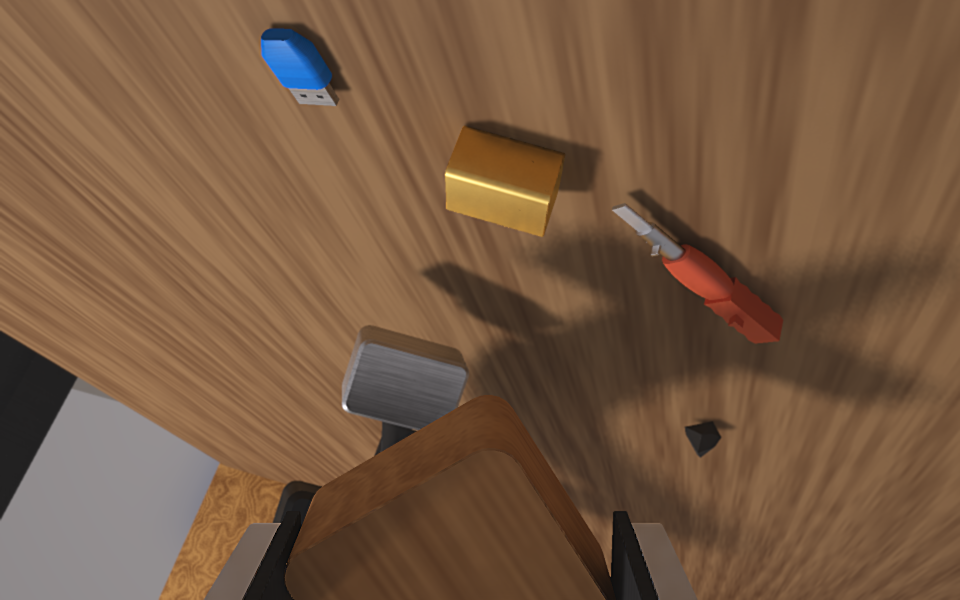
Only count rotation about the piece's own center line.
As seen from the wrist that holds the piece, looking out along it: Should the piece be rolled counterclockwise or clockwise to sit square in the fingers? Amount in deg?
Clockwise, 31 degrees
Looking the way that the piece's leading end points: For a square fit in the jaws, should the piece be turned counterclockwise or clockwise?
Clockwise
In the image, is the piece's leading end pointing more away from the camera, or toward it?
Away
